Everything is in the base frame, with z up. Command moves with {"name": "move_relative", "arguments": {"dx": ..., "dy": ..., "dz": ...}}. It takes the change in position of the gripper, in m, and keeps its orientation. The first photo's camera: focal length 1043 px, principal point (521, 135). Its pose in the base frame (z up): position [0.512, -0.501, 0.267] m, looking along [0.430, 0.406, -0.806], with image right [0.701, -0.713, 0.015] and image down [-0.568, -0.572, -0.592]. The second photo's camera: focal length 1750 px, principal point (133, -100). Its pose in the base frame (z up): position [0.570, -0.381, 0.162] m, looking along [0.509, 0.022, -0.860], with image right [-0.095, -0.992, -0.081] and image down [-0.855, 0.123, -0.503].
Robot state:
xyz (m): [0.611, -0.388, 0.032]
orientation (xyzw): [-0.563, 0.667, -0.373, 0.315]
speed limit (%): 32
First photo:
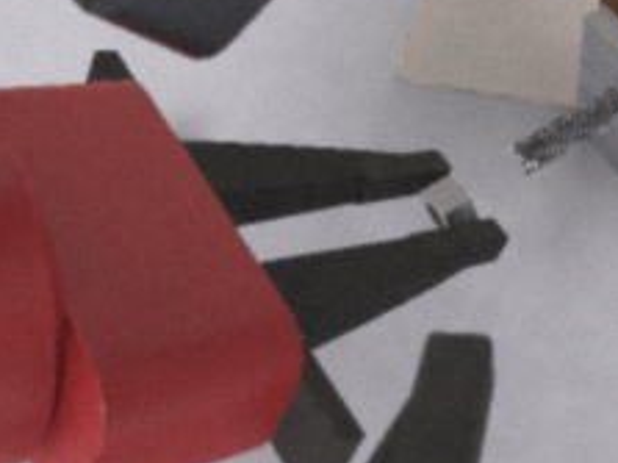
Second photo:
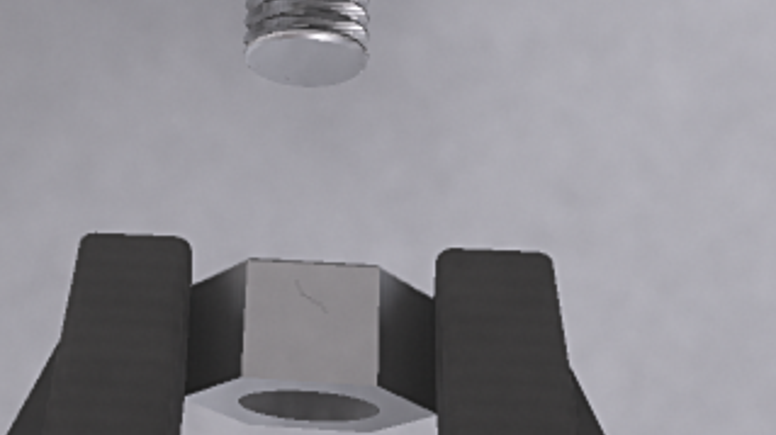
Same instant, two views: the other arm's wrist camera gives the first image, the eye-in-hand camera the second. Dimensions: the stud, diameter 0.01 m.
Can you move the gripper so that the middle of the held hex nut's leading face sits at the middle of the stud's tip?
{"name": "move_relative", "arguments": {"dx": 0.017, "dy": -0.002, "dz": 0.003}}
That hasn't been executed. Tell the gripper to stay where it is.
{"name": "move_relative", "arguments": {"dx": 0.000, "dy": 0.000, "dz": 0.000}}
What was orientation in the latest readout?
[-0.563, 0.667, -0.373, 0.315]
